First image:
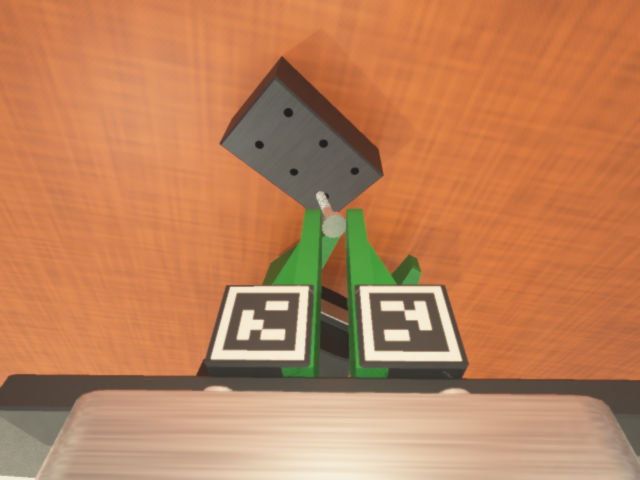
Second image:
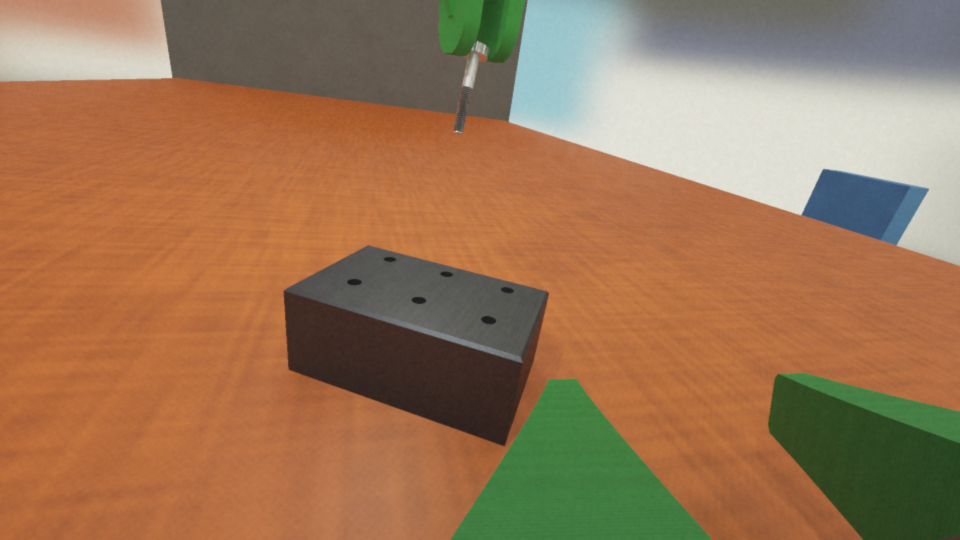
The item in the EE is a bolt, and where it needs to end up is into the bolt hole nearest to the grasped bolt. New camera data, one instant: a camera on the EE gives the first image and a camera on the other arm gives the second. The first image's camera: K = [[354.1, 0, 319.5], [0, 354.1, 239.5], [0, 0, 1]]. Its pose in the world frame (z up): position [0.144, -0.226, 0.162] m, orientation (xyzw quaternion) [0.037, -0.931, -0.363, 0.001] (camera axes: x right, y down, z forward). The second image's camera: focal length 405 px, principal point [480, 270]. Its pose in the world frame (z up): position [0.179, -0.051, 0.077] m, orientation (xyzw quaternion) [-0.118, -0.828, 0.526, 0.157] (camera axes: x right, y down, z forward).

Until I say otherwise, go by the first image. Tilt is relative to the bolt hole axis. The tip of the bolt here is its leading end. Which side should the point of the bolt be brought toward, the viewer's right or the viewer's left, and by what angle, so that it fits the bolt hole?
The viewer's right, 11°

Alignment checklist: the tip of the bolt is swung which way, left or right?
left

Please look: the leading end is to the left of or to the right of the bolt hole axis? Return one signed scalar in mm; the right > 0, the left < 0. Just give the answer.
-0.4

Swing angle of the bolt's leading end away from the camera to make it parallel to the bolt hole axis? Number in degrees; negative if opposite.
-13

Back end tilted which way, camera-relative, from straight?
Toward the camera.

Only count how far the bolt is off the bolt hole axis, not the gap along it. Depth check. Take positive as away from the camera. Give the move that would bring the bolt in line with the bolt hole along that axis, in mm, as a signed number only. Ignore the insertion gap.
+2.4
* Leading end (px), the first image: [320, 195]
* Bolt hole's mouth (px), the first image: [323, 143]
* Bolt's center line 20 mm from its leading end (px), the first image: [332, 223]
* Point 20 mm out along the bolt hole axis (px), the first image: [322, 168]
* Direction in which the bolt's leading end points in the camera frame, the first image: [-0.18, -0.50, 0.85]
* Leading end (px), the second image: [457, 133]
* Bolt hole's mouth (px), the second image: [446, 274]
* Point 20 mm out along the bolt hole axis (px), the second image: [453, 210]
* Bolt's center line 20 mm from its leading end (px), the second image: [474, 55]
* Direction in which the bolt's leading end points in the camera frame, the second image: [-0.22, 0.97, 0.12]
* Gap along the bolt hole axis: 40.4 mm
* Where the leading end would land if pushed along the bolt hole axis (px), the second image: [442, 271]
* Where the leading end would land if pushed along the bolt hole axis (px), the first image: [322, 138]

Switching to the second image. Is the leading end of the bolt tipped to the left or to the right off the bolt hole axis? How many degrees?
Left, 6 degrees

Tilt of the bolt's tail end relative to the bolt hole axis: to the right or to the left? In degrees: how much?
Right, 6 degrees

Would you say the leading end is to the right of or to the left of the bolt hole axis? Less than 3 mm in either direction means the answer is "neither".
neither
